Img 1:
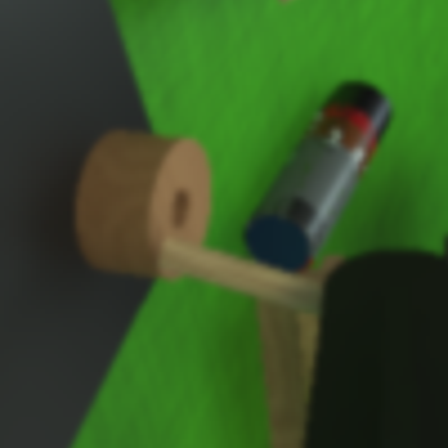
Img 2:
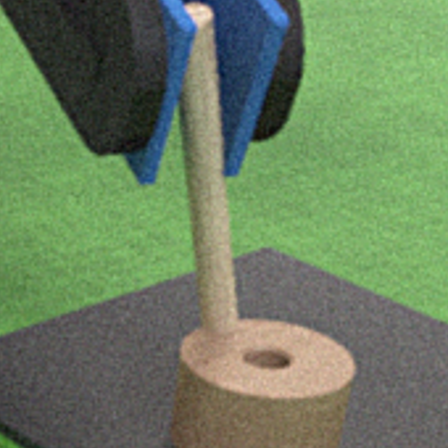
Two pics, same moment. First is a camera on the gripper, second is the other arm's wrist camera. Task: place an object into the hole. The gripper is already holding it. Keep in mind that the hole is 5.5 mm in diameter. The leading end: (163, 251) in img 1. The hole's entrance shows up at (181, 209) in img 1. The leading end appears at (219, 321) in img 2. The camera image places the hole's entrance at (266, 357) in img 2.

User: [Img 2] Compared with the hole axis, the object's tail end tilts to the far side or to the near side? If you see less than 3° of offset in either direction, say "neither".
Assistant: Near side
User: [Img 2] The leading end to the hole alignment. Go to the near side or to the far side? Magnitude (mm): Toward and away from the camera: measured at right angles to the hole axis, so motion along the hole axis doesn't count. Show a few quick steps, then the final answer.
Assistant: Img 2: leading end at (219, 321), hole at (266, 357)
Img 1: leading end at (163, 251), hole at (181, 209)
Let g be the gap along the axis, d the offset away from img 2's camera, and s the offset to the right in img 2
s ≈ -6.1 mm
In img 2 it looks 3.5 mm out along the axis: 0.9 g + 0.44 d + 0.01 s = 3.5
In img 1 it looks -1.7 mm out along the axis: 0.91 g - 0.41 d + 0.01 s = -1.7
Solving: g = 1.0 mm, d = 6.1 mm
Answer: 6.1 mm to the near side
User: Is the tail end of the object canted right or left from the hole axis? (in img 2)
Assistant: Left
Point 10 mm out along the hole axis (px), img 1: (248, 217)
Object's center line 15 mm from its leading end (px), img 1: (269, 284)
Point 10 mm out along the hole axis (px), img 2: (280, 277)
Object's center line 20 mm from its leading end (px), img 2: (206, 189)
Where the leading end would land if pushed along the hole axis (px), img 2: (218, 328)
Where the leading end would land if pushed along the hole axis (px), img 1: (156, 250)
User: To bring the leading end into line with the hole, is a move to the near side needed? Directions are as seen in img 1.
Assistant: No
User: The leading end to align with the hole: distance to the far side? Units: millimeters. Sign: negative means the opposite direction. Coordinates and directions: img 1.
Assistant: 6.2
